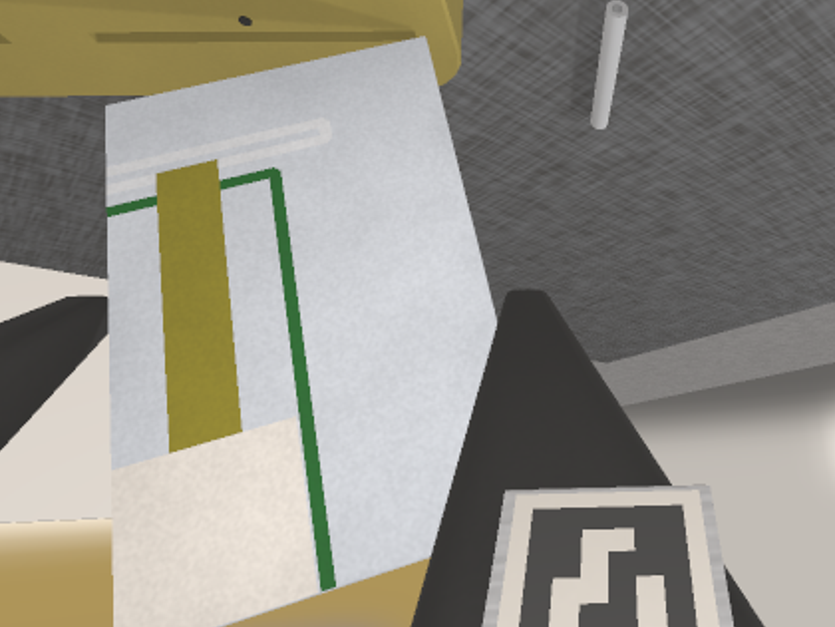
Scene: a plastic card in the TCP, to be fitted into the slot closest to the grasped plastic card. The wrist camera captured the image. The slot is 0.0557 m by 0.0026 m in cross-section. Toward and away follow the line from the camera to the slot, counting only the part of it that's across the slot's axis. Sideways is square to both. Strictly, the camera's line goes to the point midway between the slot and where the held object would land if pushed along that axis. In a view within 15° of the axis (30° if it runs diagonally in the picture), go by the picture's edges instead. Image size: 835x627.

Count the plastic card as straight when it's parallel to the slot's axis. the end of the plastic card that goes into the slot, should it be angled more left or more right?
right
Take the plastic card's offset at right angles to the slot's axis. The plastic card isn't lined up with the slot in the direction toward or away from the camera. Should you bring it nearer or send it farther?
Farther
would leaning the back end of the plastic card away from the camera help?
yes
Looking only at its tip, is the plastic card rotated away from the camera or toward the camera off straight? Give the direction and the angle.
Away from the camera, 10°
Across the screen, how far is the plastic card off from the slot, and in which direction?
2.9 mm to the right
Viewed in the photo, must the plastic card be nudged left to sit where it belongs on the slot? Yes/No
Yes
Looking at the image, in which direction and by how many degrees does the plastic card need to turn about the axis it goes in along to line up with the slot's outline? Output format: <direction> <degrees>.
clockwise 2
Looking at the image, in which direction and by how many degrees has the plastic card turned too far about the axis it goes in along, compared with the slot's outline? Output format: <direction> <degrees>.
counterclockwise 2
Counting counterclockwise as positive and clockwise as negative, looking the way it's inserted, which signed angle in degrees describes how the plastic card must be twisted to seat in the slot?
-2°
